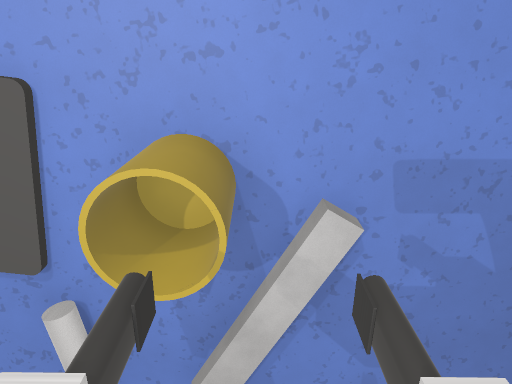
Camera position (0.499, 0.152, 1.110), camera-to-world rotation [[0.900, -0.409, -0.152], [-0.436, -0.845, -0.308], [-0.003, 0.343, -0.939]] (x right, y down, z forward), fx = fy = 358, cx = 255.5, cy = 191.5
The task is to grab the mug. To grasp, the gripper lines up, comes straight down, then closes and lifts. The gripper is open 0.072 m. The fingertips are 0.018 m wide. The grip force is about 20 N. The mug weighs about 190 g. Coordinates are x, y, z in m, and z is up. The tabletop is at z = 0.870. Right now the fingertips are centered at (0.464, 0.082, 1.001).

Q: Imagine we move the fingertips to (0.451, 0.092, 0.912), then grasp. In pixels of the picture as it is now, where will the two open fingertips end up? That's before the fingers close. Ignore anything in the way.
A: (168, 195) and (290, 197)

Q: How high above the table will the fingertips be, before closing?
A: 0.042 m

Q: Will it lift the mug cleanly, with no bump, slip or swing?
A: Yes.

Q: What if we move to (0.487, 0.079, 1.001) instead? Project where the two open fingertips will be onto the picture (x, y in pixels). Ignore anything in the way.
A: (214, 273) and (419, 275)
